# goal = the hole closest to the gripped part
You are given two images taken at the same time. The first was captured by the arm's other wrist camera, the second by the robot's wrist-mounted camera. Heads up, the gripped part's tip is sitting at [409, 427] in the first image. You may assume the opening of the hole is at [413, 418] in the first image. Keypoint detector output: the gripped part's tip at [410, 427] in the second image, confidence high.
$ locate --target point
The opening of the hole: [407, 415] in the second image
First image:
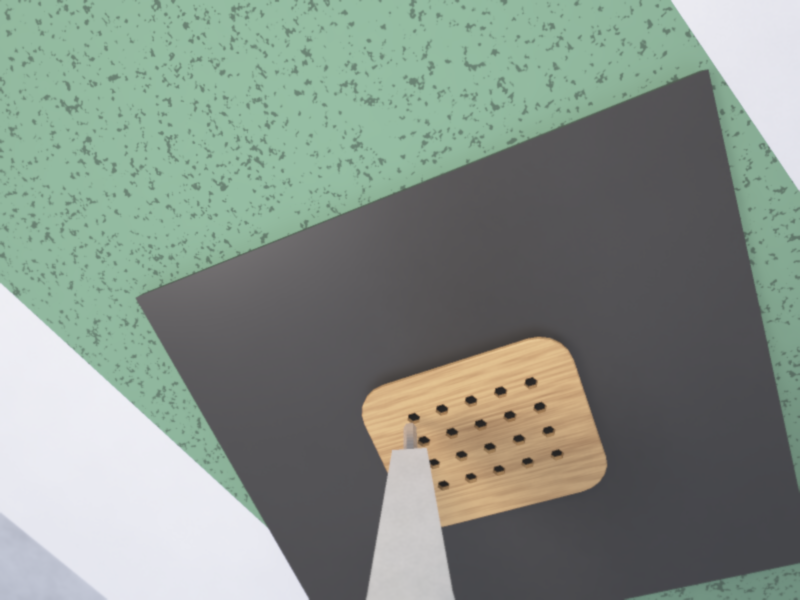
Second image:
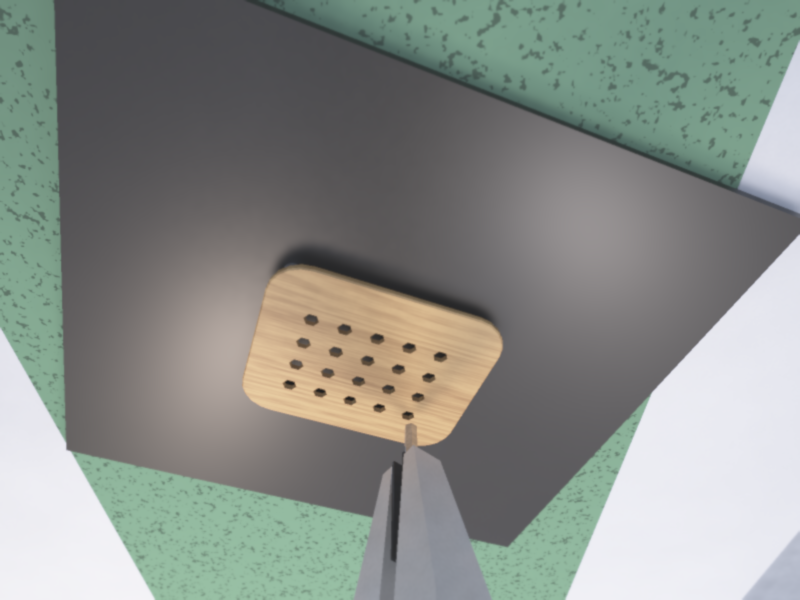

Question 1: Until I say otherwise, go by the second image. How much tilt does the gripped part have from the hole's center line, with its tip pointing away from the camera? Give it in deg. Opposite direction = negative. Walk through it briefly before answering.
Tip at [410, 427]
10 mm back along its center line: [411, 450]
If it were straight, that would be at [410, 454]
The difference has a component of 3.5 px toward the camera
At about 2.16 px/mm, that's 3.5 / 2.16 = 1.6 mm
Its back end leans asin(1.6 / 10) = 9° that way, so its tip points away from the camera
=> 9
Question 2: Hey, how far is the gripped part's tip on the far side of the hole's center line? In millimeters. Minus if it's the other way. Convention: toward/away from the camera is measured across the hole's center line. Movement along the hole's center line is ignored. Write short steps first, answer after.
The second image: tip at [410, 427], hole at [407, 415]
The first image: tip at [409, 427], hole at [413, 418]
Let g be the gap along the axis, d the offset away from the second image's camera, and s the offset to the right in the second image
s ≈ 0.9 mm
In the second image it looks 3.5 mm out along the axis: 0.75 g + 0.66 d = 3.5
In the first image it looks 2.7 mm out along the axis: 0.53 g - 0.57 d + 0.63 s = 2.7
Solving: g = 4.4 mm, d = 0.3 mm
=> 0.3
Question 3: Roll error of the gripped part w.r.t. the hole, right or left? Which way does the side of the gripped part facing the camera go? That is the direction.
right
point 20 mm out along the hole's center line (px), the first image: [408, 457]
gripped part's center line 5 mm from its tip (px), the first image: [410, 438]
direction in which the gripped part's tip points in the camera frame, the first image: [0.00, -0.46, 0.89]
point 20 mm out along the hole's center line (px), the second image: [407, 469]
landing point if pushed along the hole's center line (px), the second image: [410, 416]
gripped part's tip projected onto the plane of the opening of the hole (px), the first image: [411, 419]
